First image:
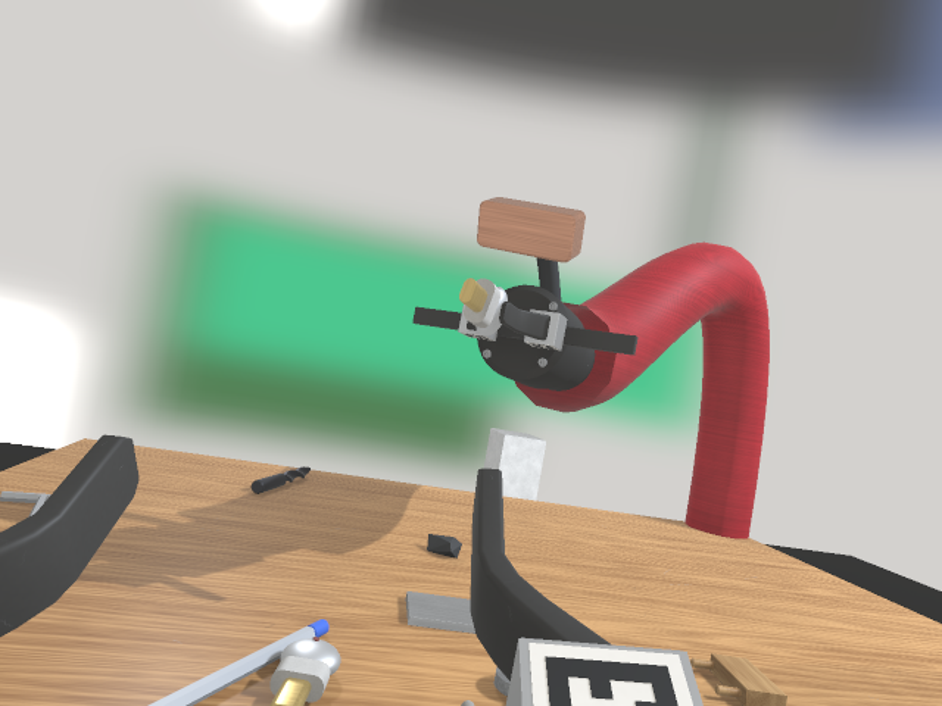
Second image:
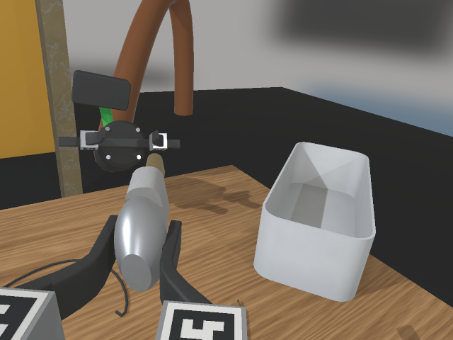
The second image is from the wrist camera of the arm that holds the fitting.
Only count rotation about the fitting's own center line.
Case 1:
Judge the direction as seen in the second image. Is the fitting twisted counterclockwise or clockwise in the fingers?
Counterclockwise
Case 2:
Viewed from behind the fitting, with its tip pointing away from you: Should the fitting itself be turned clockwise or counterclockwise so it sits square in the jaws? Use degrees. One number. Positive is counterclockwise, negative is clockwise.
-10
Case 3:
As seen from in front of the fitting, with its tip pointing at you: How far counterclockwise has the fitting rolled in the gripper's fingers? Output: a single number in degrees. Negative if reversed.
-10
